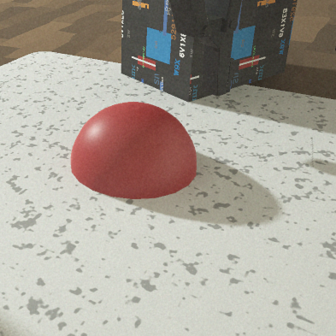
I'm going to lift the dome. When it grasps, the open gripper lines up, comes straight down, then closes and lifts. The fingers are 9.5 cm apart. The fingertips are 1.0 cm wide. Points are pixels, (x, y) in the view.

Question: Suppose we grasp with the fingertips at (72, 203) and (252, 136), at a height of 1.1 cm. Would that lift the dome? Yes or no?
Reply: No
